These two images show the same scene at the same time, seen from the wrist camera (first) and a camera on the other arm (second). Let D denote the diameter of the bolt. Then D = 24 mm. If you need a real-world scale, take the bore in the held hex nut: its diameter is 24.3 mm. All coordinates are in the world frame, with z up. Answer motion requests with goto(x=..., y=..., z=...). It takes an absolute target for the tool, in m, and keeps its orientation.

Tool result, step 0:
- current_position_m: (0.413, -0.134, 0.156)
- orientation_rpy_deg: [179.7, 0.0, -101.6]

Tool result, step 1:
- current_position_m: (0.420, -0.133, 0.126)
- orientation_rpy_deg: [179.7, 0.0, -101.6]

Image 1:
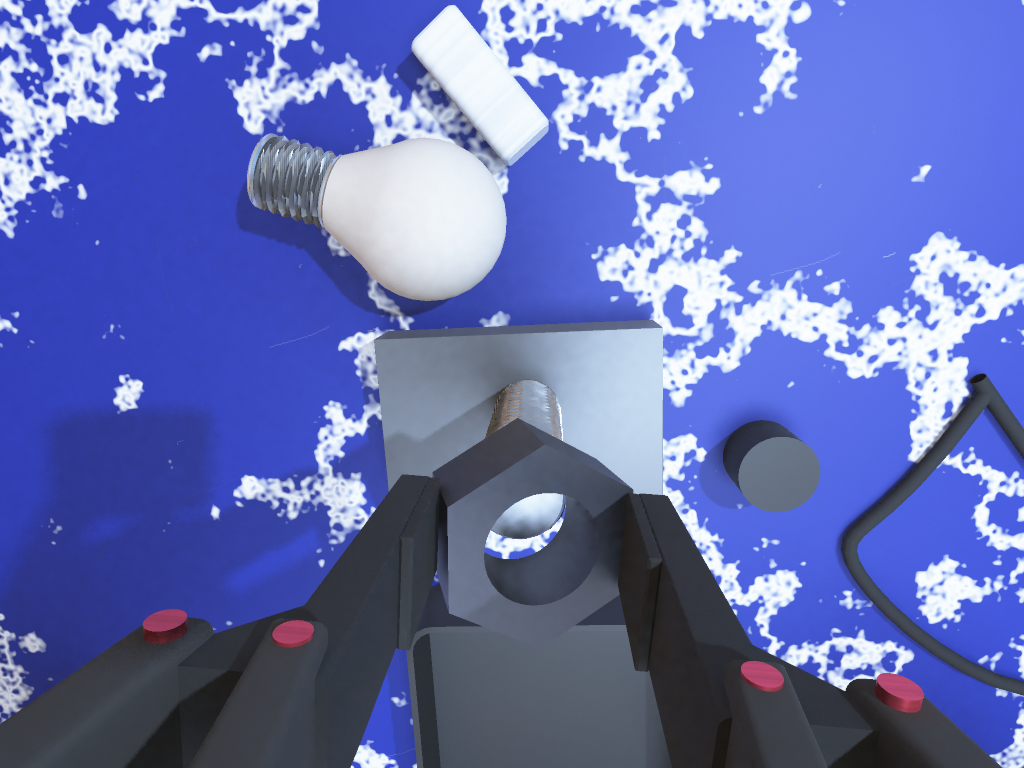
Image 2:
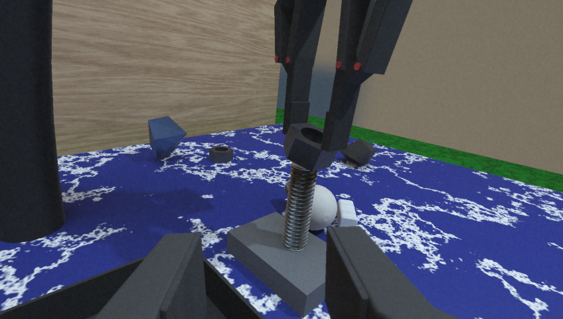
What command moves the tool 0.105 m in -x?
goto(x=0.315, y=-0.133, z=0.126)
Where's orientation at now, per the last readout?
[179.7, 0.0, -101.6]
